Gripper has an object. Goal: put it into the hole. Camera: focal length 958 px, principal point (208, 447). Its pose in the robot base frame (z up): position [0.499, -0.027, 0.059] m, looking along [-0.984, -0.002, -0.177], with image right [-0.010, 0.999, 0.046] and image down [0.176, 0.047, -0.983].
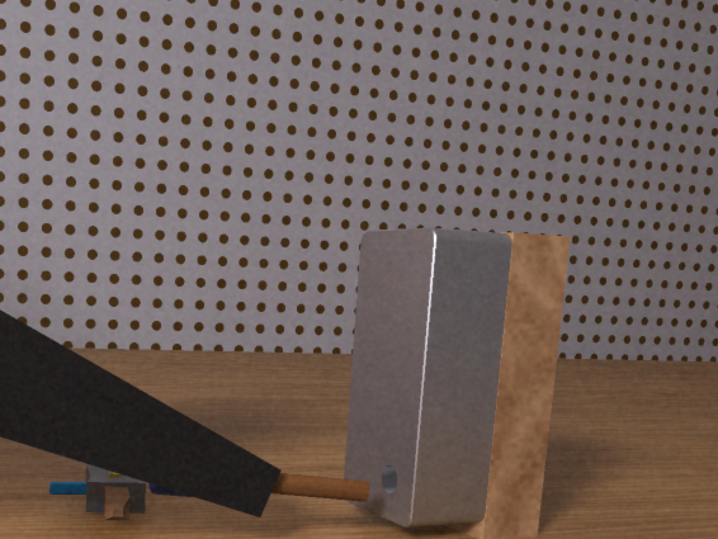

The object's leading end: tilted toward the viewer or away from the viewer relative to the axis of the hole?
toward
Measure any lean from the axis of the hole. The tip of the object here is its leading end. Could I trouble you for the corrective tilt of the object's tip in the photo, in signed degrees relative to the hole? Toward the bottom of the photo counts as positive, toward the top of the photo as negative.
-7.6°
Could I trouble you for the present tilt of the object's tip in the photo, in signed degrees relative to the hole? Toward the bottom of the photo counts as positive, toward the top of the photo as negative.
+7.6°
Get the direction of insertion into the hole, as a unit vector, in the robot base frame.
[-0.40, 0.92, 0.00]
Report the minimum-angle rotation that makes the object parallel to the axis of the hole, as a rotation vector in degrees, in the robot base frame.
[5, 2, 11]
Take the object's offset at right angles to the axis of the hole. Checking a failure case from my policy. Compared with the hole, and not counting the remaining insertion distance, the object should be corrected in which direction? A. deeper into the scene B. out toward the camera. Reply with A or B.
A
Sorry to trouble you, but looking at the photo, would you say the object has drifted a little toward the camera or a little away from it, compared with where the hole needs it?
toward
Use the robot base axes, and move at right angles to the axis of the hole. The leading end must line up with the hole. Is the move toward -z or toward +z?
+z
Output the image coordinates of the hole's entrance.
(389, 479)
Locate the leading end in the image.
(365, 491)
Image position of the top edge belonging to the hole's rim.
(388, 465)
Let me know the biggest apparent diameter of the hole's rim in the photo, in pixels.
28
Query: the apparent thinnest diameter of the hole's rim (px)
15
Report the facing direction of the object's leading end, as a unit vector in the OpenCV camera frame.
[0.97, 0.10, 0.24]
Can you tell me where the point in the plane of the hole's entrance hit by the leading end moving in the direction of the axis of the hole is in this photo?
(398, 489)
